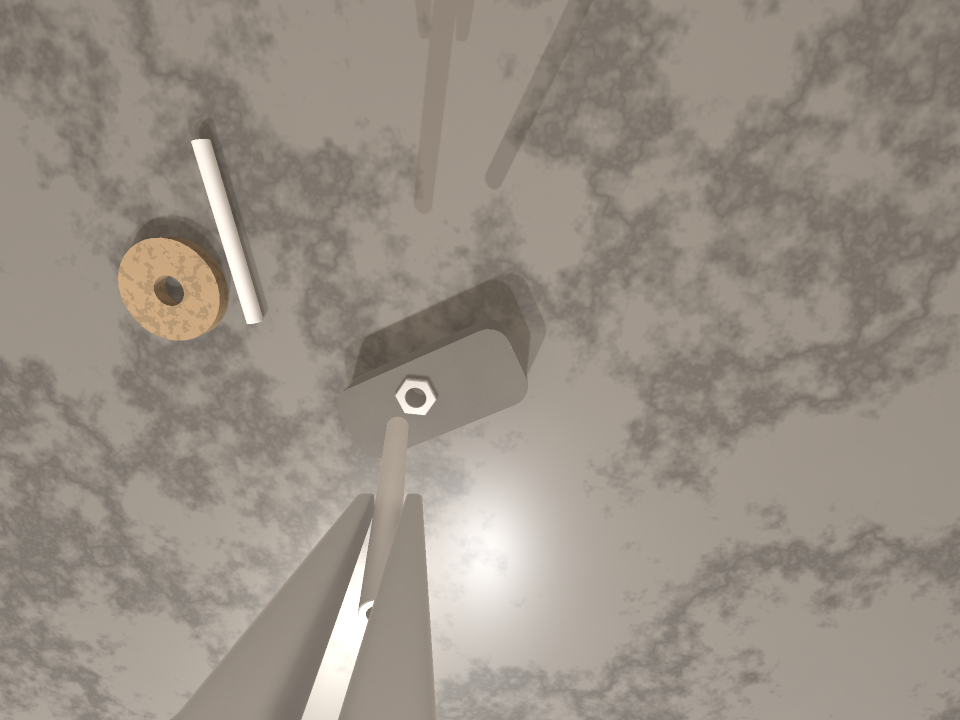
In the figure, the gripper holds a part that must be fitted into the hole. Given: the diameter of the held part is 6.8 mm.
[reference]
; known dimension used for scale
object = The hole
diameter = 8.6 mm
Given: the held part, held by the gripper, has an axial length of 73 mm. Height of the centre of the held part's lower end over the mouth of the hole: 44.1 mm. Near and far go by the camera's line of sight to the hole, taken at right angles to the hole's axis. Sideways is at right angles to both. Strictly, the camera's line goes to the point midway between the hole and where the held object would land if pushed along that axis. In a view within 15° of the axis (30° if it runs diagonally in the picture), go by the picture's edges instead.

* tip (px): (397, 426)
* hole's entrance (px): (415, 397)
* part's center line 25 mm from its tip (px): (392, 469)
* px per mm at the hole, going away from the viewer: 2.2
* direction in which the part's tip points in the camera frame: [-0.11, -0.34, 0.94]
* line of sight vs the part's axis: 28 deg
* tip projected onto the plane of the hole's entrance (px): (421, 378)
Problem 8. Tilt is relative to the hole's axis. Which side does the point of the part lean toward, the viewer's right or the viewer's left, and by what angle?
The viewer's left, 9°
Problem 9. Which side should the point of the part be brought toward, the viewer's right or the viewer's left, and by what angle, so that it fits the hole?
The viewer's right, 9°
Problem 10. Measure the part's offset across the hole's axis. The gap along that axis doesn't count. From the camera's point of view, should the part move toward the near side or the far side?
Toward the far side.
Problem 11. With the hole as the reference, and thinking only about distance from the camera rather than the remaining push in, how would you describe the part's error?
Closer to the camera than the target
